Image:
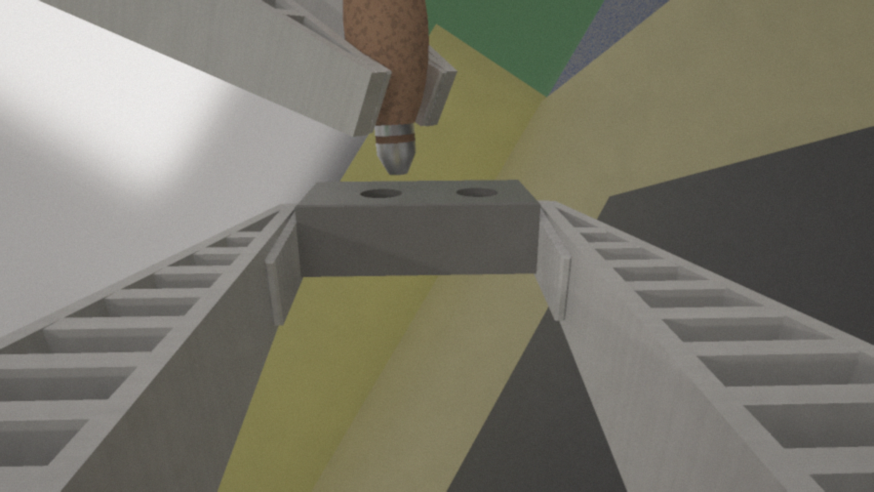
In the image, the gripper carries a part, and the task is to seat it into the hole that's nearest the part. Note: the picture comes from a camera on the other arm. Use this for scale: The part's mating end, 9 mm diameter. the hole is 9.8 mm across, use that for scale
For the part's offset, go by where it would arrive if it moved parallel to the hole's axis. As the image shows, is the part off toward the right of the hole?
Yes

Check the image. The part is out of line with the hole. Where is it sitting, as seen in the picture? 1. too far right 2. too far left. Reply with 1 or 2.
1

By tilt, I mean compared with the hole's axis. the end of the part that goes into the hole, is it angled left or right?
right

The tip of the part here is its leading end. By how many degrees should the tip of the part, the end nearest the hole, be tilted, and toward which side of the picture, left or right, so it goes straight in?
3° to the left
